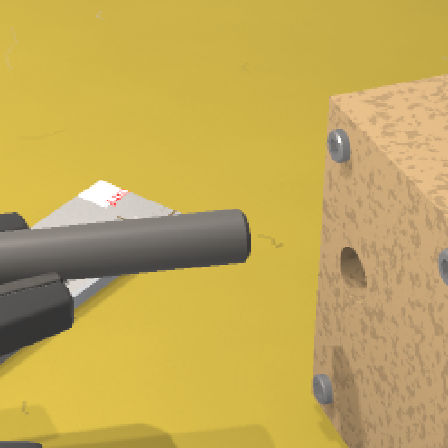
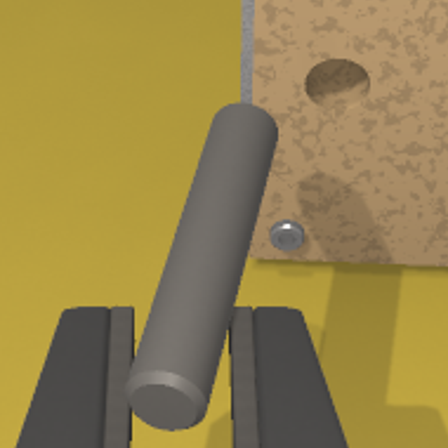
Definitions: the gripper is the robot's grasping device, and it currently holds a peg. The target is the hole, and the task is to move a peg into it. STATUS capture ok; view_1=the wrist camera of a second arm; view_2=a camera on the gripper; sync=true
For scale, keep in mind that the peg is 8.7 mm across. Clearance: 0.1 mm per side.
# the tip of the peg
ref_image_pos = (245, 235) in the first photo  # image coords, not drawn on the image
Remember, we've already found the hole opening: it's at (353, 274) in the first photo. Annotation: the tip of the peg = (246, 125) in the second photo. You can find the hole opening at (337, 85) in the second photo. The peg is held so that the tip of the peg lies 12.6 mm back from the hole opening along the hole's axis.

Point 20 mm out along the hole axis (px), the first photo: (230, 300)
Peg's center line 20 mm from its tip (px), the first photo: (121, 247)
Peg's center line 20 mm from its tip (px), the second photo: (215, 231)
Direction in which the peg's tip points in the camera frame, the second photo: [0.22, -0.55, 0.80]
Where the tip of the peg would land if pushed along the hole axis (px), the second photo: (249, 66)
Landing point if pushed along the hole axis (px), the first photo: (320, 220)

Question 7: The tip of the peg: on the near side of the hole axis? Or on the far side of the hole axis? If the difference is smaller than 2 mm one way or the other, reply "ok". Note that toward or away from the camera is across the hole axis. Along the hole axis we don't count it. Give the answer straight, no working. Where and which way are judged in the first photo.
Far side

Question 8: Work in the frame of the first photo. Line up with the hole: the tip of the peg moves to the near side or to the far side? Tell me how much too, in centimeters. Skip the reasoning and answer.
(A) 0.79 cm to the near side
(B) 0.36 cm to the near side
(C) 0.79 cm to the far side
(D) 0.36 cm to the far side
A

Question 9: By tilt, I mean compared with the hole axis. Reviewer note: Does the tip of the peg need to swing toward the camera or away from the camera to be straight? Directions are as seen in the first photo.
The tip needs to swing 6° away from the camera.

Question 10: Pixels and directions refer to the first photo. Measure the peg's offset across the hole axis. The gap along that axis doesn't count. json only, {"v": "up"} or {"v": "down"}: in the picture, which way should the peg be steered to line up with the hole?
{"v": "down"}

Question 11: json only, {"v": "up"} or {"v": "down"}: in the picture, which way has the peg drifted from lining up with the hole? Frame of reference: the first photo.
{"v": "up"}

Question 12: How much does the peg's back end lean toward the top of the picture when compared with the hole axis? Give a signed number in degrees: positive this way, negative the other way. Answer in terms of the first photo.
6

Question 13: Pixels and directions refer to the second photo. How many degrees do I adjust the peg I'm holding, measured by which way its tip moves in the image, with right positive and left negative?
-8°
